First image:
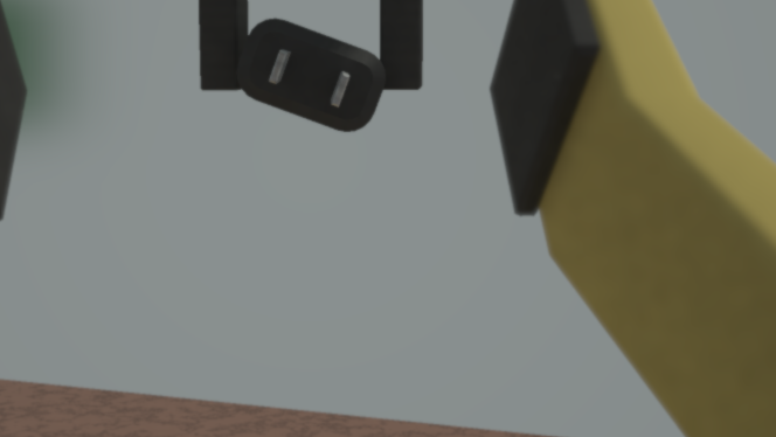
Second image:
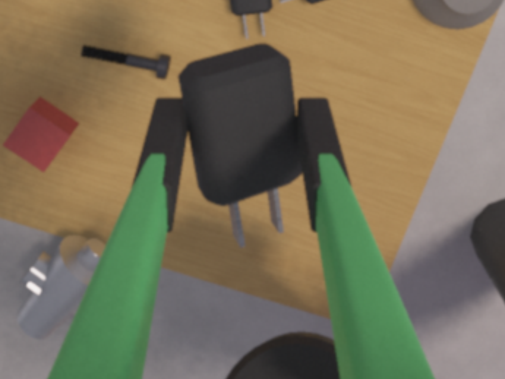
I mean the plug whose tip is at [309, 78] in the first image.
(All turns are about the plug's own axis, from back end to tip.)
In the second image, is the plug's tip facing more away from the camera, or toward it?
away
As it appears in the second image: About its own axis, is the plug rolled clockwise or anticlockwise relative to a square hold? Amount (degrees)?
21° anticlockwise
